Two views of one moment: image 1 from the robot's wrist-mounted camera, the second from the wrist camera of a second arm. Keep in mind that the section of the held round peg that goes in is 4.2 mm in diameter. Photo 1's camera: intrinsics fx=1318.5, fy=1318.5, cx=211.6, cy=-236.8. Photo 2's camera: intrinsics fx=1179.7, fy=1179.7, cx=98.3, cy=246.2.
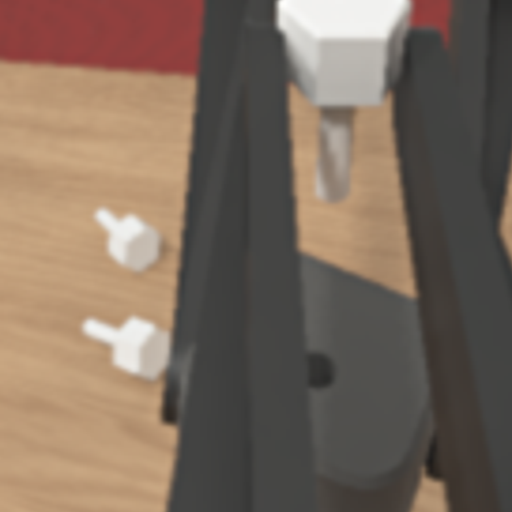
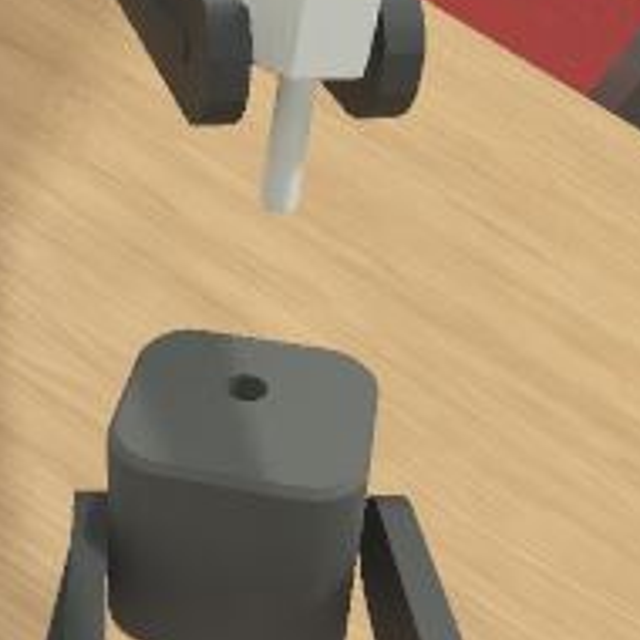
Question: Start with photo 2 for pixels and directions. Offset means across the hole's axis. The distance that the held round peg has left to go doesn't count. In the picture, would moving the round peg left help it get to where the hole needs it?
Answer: Yes

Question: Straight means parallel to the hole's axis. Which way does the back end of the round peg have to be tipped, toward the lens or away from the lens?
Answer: Away from the lens

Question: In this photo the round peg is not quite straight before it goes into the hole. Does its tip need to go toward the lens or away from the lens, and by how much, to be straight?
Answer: Toward the lens, 3°

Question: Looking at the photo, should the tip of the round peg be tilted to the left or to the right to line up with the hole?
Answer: To the right.

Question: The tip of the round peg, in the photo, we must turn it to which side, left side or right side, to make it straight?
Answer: right

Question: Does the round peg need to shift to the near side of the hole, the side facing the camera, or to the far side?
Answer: far

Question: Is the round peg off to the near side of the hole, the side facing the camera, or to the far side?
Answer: near

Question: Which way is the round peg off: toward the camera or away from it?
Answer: Toward the camera, 3.7 mm.
